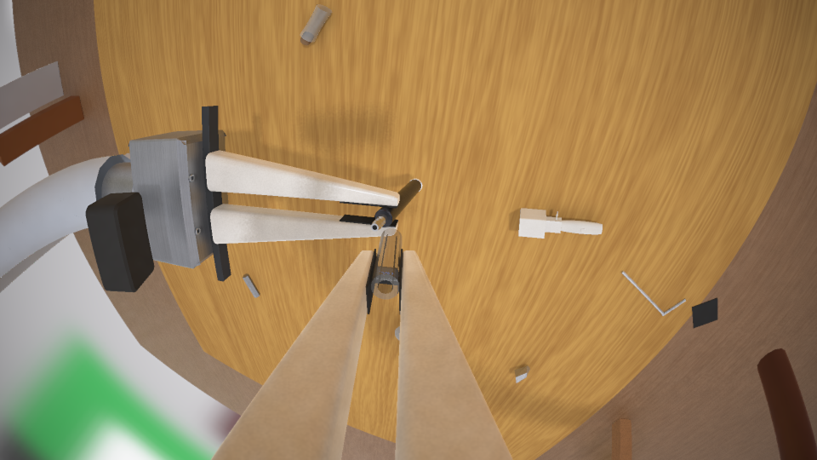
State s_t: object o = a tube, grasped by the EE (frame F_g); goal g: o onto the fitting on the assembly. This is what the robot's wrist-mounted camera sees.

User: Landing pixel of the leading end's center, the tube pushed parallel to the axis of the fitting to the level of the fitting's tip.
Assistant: (392, 236)
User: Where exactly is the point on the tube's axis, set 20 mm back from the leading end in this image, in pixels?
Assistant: (389, 255)
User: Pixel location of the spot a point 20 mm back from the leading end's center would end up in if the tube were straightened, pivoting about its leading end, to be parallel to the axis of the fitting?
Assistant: (379, 254)
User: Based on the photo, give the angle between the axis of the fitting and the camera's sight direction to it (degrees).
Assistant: 26 deg
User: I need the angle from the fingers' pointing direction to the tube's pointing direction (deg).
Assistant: 0 deg
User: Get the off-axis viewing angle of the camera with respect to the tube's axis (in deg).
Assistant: 21 deg
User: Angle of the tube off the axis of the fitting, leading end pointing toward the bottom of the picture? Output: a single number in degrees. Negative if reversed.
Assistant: 0
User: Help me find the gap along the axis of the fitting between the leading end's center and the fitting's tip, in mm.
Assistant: 2.3 mm
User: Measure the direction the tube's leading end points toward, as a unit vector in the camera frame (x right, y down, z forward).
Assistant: [0.00, -0.34, 0.94]
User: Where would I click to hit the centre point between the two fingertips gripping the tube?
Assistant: (388, 260)
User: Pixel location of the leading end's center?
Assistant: (391, 238)
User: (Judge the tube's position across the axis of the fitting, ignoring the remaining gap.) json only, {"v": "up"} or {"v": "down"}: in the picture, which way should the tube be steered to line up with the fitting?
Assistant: {"v": "up"}
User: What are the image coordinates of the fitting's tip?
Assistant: (374, 227)
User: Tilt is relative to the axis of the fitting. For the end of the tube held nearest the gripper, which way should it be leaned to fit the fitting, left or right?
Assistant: left
